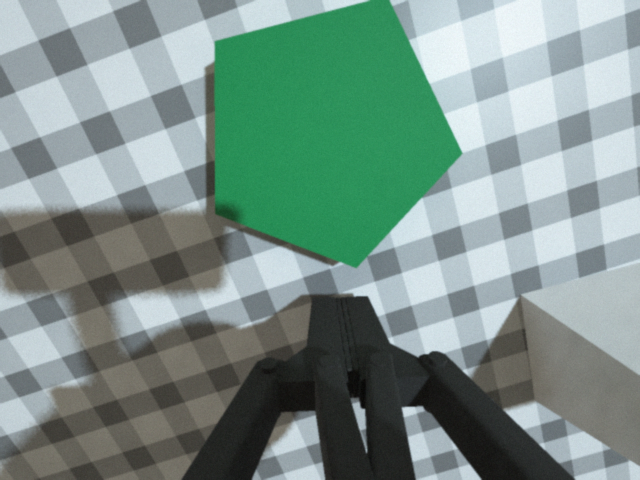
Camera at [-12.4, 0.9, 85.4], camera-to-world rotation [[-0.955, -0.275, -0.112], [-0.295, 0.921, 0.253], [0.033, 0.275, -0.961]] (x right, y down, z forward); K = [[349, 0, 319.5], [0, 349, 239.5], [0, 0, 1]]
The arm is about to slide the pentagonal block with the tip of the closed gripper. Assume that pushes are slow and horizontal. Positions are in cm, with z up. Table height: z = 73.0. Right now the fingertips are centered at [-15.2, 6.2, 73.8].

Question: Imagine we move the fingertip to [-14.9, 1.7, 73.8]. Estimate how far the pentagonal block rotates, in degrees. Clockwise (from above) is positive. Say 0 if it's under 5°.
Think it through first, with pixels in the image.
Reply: The push goes from [340, 308] to [373, 188].
In the image, it goes mostly up.
The center of mass is at [326, 142].
The push's line passes right of the center of mass.
Pushing up, right of the center of mass, turns it counterclockwise.
Answer: -22

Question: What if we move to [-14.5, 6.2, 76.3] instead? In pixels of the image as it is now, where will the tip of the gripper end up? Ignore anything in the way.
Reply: [323, 340]

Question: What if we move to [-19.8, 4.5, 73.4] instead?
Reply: [466, 294]
